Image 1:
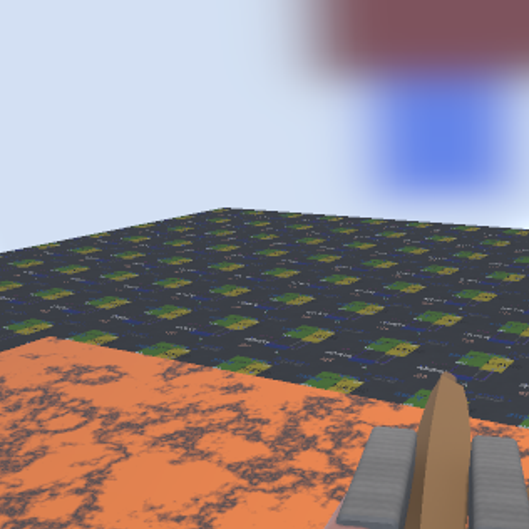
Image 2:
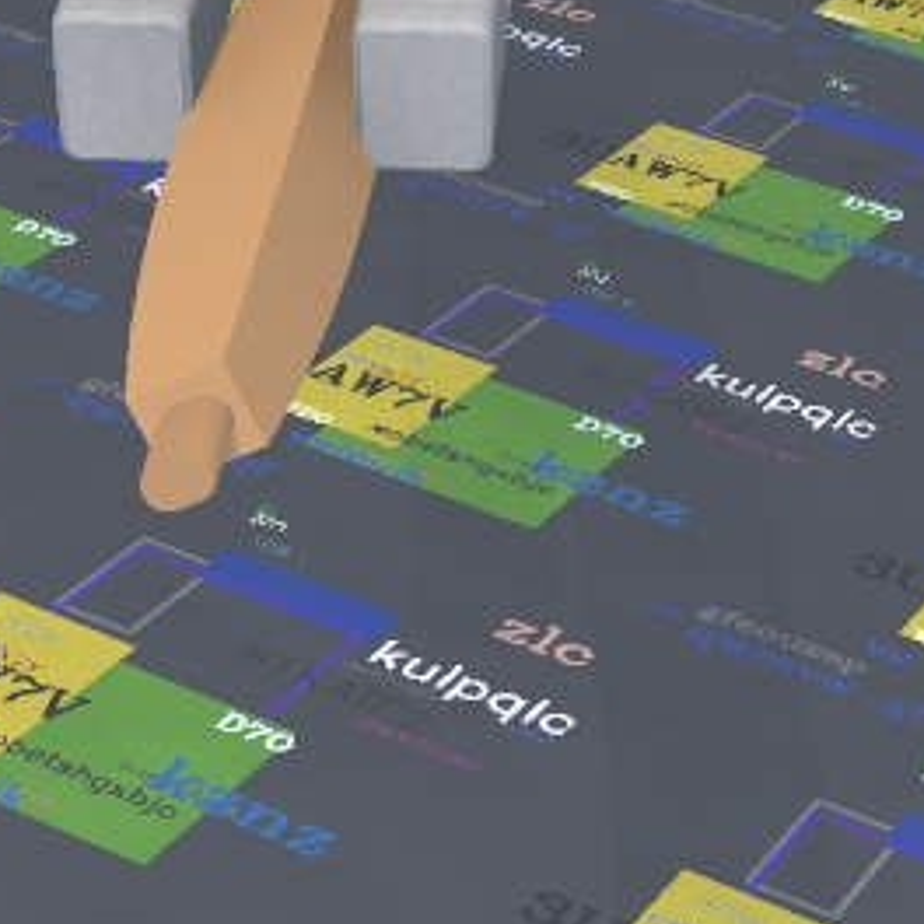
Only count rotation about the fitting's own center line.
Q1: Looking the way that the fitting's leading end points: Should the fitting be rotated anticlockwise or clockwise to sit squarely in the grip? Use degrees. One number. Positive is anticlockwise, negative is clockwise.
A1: 25
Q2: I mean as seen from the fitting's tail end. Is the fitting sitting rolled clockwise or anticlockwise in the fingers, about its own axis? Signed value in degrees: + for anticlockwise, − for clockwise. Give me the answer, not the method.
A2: -25
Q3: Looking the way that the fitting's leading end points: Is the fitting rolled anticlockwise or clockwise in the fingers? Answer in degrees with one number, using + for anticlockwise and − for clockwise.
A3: -25
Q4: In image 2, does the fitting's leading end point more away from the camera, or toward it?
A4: Toward
